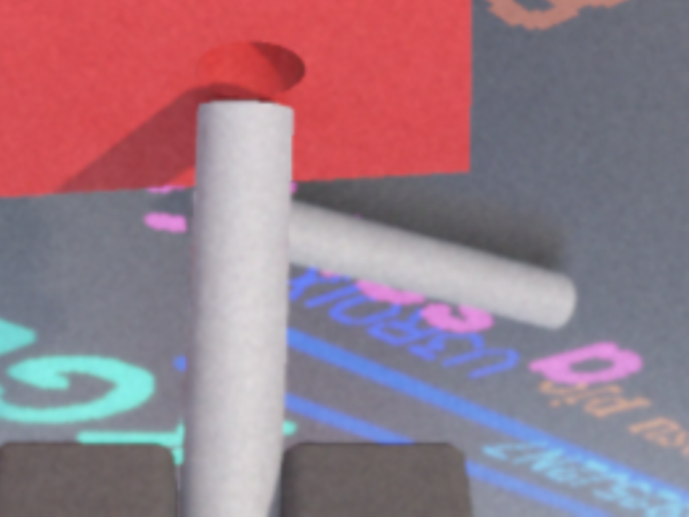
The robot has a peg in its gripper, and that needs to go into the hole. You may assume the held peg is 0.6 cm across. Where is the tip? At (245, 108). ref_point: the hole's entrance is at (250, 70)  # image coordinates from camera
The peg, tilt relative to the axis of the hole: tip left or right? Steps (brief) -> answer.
Tip at (245, 108)
20 mm back along its center line: (232, 449)
If it were straight, that would be at (247, 435)
The difference has a component of 15.6 px left
At about 17.69 px/mm, that's 15.6 / 17.69 = 0.9 mm
Its back end leans asin(0.9 / 20) = 3° that way, so its tip points right
Final answer: Right
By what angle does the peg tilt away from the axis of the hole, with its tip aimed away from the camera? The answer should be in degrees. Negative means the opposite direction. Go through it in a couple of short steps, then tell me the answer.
If it were straight, the peg would be seen about 61° from end-on
It's seen about 82° from end-on
Its back end leans 82 - 61 = 21° farther from the camera, so its tip points closer to the camera
Final answer: -21
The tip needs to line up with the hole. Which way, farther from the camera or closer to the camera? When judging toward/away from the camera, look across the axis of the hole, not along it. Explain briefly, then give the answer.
Tip at (245, 108), hole at (250, 70)
Gap along the axis ≈ 1.2 mm
Pushed straight in, it lands at (245, 92)
Its miss has a component of 21.6 px farther from the camera
Scale that way ≈ 8.08 px/mm
Offset = 21.6 / 8.08 = 2.7 mm
Final answer: Closer
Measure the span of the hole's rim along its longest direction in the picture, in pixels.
111 px
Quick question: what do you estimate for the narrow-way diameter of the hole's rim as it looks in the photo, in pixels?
57 px
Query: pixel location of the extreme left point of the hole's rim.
(194, 70)
